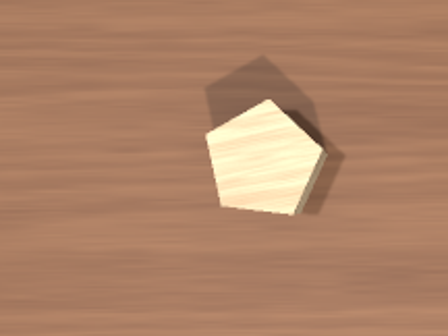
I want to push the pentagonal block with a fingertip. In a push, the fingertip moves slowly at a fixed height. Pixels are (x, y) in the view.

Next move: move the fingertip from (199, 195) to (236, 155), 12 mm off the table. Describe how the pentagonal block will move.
It slides, and turns clockwise by about 20° (seen from above).
